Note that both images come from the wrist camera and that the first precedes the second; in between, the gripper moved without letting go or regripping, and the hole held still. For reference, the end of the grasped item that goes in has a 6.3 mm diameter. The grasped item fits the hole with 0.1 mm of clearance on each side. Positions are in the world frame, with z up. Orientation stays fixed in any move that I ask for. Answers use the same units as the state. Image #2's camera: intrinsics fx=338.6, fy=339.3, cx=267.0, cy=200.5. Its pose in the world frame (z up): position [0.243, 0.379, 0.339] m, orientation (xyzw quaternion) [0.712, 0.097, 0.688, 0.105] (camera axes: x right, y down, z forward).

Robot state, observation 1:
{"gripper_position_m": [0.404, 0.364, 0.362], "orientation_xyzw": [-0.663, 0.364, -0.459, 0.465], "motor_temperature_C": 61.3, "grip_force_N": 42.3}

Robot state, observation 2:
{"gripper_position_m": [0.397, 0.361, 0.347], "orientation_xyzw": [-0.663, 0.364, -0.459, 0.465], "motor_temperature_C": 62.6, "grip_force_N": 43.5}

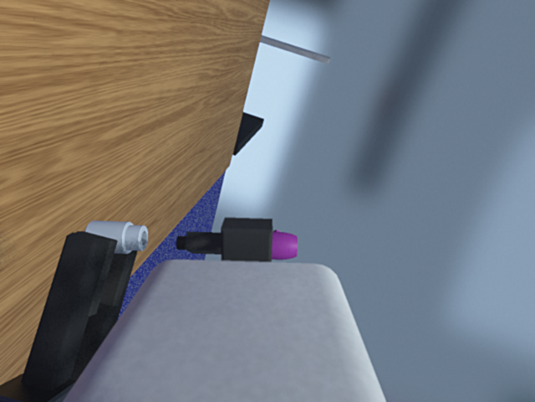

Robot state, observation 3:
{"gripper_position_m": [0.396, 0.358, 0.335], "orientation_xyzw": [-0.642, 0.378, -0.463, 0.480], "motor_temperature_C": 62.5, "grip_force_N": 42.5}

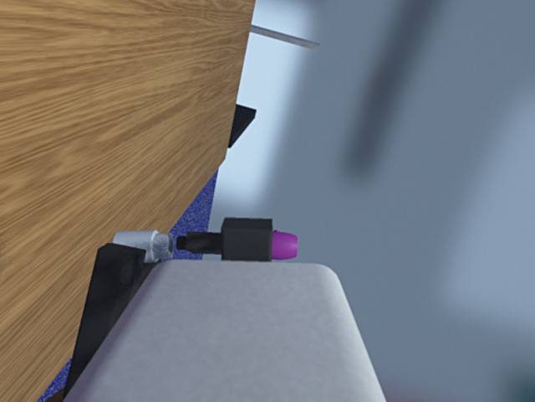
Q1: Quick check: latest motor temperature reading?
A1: 62.5 C

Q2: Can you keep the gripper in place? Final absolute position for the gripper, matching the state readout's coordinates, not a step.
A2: [0.396, 0.358, 0.335]

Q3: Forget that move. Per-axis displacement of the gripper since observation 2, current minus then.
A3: [-0.001, -0.003, -0.012]
